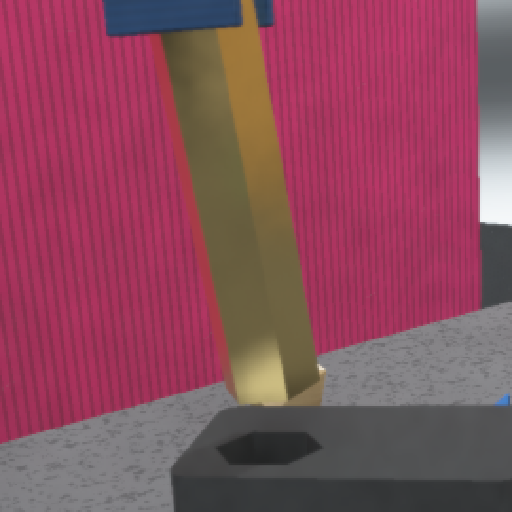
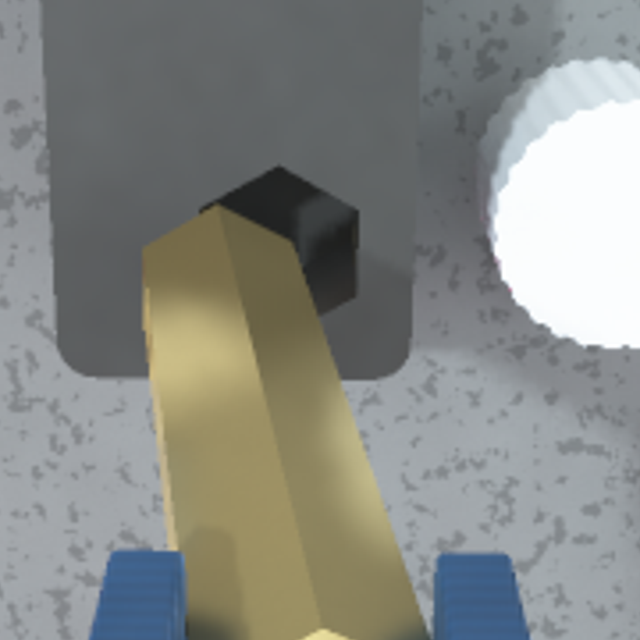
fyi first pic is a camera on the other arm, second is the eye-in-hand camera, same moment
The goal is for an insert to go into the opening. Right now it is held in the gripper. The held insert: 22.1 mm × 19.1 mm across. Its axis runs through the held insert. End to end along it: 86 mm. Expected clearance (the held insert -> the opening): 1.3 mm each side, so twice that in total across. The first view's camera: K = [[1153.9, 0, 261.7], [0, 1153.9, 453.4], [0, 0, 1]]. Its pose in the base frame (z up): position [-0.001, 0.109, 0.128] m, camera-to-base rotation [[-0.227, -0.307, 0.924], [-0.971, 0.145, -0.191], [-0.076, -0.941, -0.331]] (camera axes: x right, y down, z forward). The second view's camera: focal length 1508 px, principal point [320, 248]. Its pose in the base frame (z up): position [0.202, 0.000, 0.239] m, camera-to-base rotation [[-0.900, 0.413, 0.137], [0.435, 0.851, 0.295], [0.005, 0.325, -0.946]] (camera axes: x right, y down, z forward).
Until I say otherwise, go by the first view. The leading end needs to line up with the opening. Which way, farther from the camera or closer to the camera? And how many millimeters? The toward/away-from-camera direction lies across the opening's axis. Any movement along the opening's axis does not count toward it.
closer, 7.3 mm
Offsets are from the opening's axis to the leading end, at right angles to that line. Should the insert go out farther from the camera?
No
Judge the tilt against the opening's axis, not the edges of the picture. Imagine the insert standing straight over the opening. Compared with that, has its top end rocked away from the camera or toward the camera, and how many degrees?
Toward the camera, 7 degrees.
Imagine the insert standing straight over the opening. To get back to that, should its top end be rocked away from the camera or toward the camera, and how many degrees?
Away from the camera, 7 degrees.
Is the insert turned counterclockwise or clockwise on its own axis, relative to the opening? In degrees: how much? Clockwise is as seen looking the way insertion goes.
0 degrees
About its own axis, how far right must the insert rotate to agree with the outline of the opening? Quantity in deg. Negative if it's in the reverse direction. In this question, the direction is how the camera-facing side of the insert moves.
0
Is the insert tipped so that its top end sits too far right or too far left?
left
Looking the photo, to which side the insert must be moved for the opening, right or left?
Left
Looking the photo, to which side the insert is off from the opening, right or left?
Right
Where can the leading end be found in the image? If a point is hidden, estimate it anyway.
[272, 384]
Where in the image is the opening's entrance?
[268, 447]
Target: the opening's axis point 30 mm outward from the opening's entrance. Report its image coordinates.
[258, 314]
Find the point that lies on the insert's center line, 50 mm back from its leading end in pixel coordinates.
[228, 163]
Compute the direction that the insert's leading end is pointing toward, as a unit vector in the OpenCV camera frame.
[0.18, 0.88, 0.44]
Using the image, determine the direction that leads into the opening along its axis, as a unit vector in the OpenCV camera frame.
[0.08, 0.94, 0.33]
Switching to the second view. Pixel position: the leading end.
[217, 284]
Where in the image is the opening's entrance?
[278, 253]
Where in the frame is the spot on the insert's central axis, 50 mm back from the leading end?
[264, 494]
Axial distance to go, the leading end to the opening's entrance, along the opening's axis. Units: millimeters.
12.4 mm
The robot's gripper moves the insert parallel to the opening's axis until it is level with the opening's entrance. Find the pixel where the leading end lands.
[223, 252]
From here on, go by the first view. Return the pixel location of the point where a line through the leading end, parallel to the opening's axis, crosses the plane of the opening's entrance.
[276, 436]
